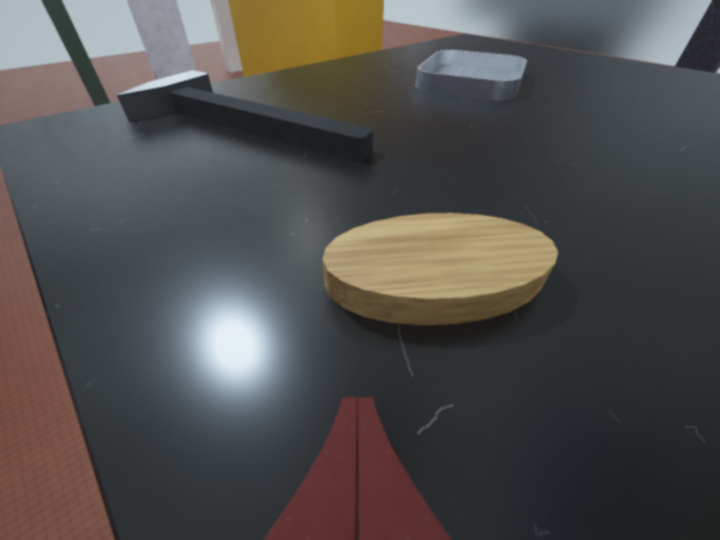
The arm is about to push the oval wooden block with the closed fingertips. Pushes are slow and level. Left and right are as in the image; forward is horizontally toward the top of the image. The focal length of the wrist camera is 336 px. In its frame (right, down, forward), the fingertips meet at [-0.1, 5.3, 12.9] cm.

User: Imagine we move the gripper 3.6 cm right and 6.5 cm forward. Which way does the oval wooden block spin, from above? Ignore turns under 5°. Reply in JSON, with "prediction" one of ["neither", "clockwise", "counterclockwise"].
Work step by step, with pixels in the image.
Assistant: The push goes from [357, 408] to [426, 286].
In the image, it goes mostly up.
The center of mass is at [438, 263].
The push's line passes through the center of mass.
Pushing up, through the center of mass, slides it with almost no turn.
Answer: {"prediction": "neither"}

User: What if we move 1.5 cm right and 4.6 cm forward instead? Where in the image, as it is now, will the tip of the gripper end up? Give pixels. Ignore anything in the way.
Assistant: [388, 314]

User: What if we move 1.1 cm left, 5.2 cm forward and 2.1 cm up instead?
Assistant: [333, 273]

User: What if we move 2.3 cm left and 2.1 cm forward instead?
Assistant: [304, 359]

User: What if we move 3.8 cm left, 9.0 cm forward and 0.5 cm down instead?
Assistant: [293, 260]
